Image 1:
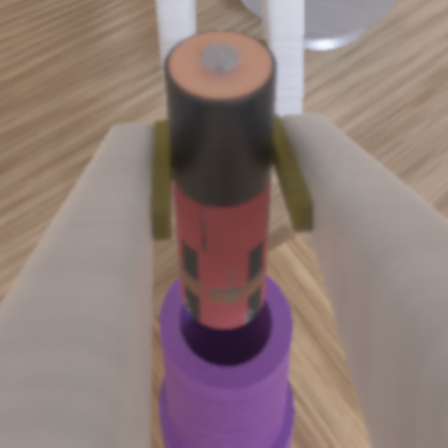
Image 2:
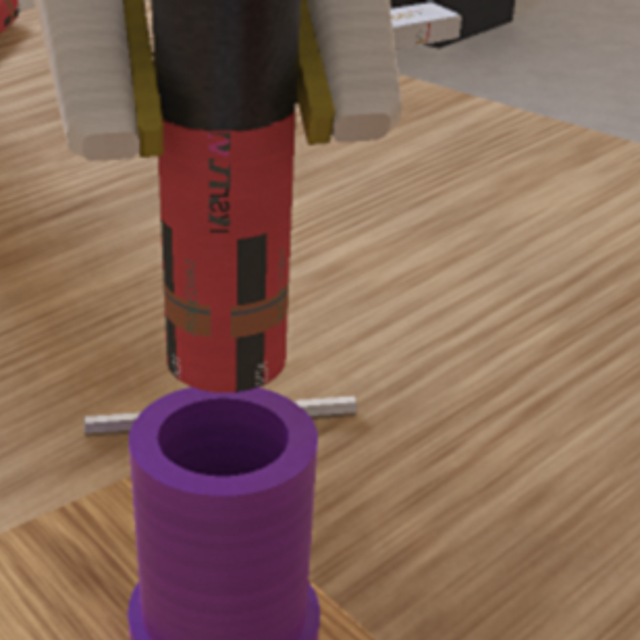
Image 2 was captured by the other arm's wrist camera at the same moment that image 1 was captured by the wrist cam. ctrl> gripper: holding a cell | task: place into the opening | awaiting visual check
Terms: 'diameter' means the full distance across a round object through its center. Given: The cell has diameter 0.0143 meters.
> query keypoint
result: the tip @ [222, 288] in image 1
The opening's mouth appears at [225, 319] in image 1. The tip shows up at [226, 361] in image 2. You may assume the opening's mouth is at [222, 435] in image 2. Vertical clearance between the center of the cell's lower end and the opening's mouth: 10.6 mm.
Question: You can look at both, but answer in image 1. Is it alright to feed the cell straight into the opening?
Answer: Yes. It's lined up and straight, so push it straight in.

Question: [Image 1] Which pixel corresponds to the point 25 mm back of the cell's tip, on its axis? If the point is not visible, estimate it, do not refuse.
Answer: [221, 192]

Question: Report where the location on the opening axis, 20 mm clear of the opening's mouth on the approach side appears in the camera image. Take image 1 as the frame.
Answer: [225, 252]

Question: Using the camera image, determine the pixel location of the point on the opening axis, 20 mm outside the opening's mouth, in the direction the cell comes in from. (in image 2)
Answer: [222, 294]

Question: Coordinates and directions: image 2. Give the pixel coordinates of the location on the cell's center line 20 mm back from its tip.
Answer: [225, 204]

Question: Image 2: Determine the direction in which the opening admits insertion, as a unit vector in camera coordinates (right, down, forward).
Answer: [0.04, 0.77, 0.64]

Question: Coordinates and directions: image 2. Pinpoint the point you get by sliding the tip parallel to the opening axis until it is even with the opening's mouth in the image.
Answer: [226, 432]

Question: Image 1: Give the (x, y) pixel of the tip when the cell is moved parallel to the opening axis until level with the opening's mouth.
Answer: [223, 322]
